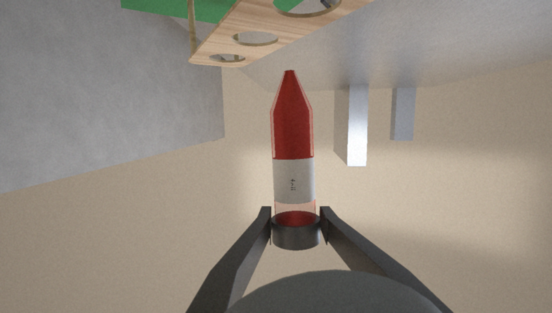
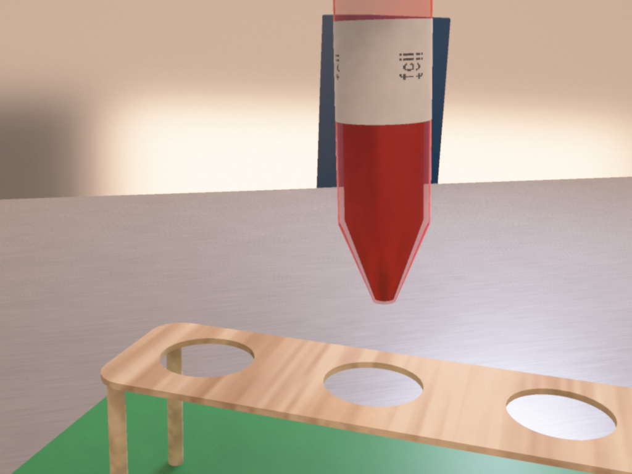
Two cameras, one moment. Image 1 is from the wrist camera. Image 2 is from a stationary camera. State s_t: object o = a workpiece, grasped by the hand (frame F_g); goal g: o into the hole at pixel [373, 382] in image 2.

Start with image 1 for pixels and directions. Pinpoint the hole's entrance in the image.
(254, 39)

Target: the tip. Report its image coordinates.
(289, 71)

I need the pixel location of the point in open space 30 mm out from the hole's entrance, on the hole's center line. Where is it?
(256, 92)

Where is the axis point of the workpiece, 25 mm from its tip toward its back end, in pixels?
(291, 111)

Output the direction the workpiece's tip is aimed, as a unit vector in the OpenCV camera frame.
[-0.05, -0.99, -0.10]

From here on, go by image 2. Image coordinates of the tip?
(384, 300)

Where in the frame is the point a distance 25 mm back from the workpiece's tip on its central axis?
(383, 219)

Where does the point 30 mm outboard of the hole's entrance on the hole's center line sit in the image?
(379, 280)

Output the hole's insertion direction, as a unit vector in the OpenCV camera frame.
[-0.03, 0.96, 0.26]

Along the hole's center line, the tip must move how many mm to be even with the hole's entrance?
16.5 mm

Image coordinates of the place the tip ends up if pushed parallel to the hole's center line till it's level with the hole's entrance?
(381, 351)

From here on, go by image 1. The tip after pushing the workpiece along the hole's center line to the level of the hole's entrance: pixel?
(289, 43)

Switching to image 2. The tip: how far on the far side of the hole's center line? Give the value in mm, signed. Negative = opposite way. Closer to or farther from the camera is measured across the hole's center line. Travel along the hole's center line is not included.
22.1

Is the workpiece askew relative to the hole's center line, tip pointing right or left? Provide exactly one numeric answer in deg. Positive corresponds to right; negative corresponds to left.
4

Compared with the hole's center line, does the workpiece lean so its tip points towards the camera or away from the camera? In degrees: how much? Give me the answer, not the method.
0°

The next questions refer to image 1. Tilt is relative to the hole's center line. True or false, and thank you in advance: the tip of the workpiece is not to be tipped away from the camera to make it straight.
True
